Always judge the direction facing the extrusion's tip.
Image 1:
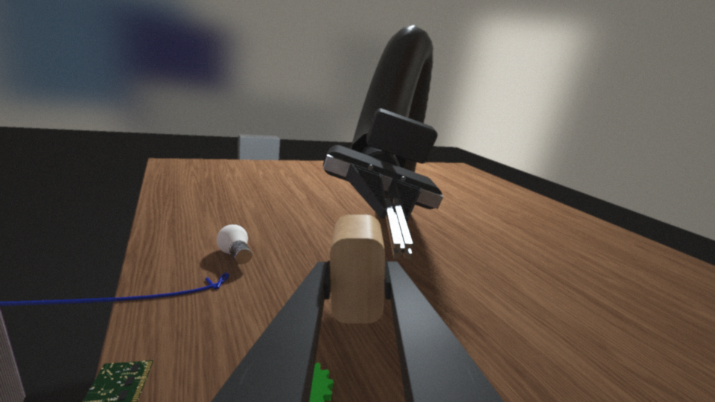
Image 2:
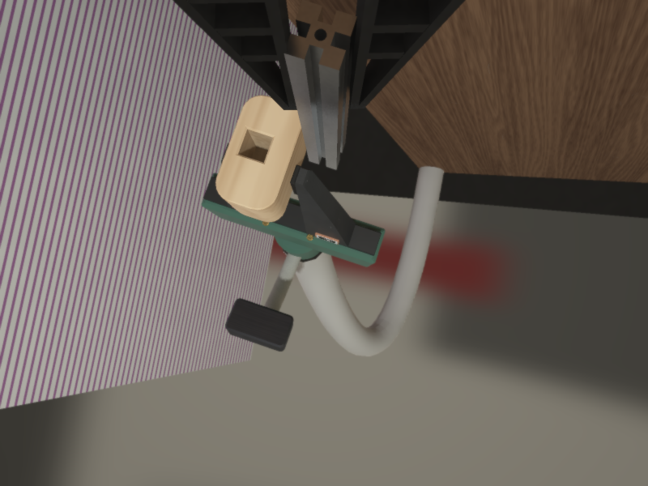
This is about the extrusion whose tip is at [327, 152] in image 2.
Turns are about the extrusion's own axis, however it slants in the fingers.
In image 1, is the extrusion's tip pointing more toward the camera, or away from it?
Toward

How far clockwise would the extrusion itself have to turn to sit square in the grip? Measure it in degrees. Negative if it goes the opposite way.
19

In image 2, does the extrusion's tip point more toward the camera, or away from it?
Away
